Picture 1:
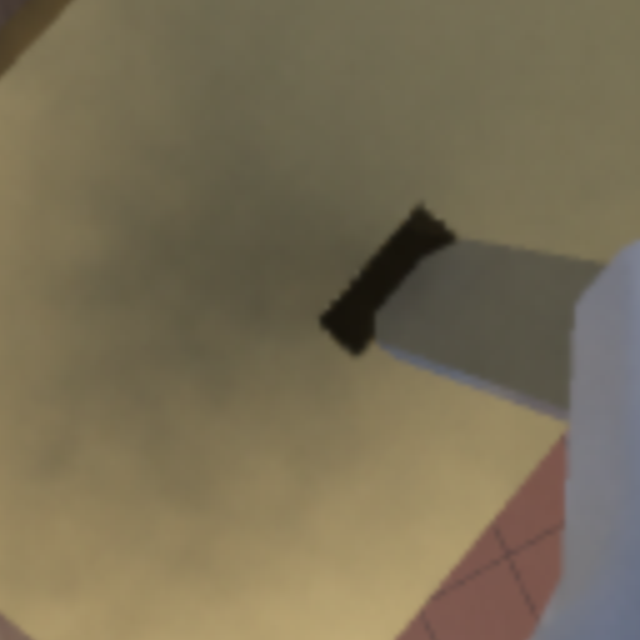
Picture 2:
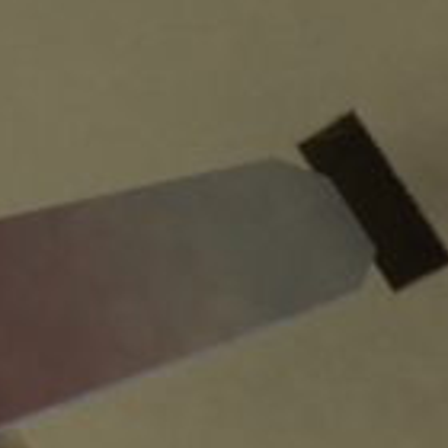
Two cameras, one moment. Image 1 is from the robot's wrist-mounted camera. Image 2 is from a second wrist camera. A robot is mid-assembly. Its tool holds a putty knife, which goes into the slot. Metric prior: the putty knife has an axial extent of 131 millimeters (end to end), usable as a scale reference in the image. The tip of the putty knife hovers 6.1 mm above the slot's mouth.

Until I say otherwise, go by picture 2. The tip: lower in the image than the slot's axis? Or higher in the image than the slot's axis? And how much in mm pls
lower, 0.6 mm
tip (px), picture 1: (403, 290)
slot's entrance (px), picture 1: (389, 280)
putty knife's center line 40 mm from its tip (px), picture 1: (554, 331)
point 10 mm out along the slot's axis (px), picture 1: (420, 288)
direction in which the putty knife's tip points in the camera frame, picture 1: [-0.37, 0.03, 0.93]
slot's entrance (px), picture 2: (371, 202)
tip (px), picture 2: (345, 217)
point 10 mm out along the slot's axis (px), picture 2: (320, 216)
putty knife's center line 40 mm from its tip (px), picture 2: (86, 295)
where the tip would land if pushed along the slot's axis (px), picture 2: (375, 208)
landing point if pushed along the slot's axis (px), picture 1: (385, 285)
